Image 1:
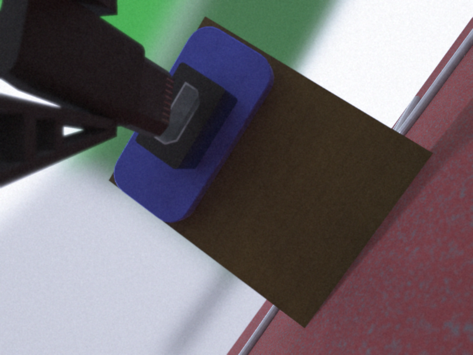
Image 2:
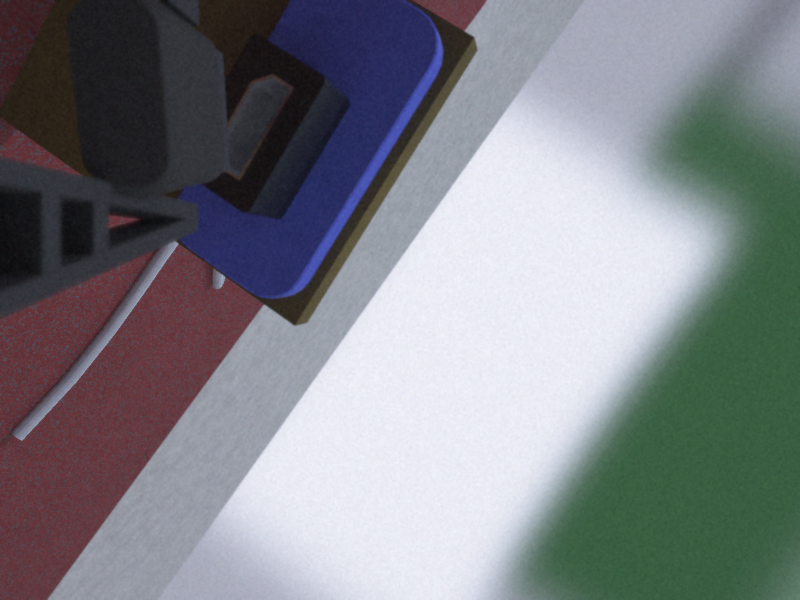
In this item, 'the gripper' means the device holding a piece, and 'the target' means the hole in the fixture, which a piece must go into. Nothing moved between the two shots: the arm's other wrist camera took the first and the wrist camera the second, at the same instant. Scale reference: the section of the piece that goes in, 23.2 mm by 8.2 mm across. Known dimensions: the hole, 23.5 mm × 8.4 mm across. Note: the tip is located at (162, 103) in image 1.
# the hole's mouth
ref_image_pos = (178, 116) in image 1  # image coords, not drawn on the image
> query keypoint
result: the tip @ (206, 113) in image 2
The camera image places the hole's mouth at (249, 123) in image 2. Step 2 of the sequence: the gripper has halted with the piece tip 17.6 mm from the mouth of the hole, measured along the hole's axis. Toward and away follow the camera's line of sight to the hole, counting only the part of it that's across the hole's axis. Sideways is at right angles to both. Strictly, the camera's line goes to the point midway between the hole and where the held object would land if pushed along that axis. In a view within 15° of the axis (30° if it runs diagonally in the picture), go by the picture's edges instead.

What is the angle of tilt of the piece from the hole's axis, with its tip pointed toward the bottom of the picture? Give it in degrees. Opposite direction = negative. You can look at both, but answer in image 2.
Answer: -3
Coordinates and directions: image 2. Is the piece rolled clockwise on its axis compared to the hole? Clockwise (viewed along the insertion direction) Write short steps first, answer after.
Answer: Across its tip, its midline runs from (202, 54) to (210, 170)
Matched to the hole, that would run from (234, 63) to (179, 162)
So it's rolled about 33° counterclockwise
Answer: no
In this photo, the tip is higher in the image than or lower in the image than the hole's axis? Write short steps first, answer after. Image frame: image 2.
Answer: Tip at (206, 113), hole at (249, 123)
Gap along the axis ≈ 17.6 mm
Pushed straight in, it lands at (244, 131)
Its miss has a component of 9.5 px toward the bottom of the picture
Scale that way ≈ 4.33 px/mm
Offset = 9.5 / 4.33 = 2.2 mm
Answer: lower
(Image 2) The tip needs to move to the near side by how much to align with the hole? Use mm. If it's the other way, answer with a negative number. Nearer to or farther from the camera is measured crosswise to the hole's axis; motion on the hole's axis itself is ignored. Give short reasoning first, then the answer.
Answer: Image 2: tip at (206, 113), hole at (249, 123)
Image 1: tip at (162, 103), hole at (178, 116)
Let g be the gap along the axis, d the offset away from image 2's camera, and s the offset downward in image 2
s ≈ 2.2 mm
In image 2 it looks 8.6 mm out along the axis: 0.46 g + 0.89 d - 0.01 s = 8.6
In image 1 it looks 6.4 mm out along the axis: 0.41 g - 0.91 d - 0.11 s = 6.4
Solving: g = 17.6 mm, d = 0.6 mm
Answer: 0.6
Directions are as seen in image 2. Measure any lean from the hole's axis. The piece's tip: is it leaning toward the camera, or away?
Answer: away
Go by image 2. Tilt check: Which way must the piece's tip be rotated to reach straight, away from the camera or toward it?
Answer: The tip must be rotated 19° toward the camera.
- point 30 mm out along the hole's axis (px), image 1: (141, 102)
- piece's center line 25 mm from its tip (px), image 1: (105, 74)
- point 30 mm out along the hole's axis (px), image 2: (180, 88)
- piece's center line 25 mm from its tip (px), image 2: (175, 106)
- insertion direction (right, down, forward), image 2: [0.21, -0.04, 0.98]
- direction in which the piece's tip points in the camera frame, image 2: [-0.07, -0.23, 0.97]
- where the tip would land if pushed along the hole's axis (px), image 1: (182, 111)
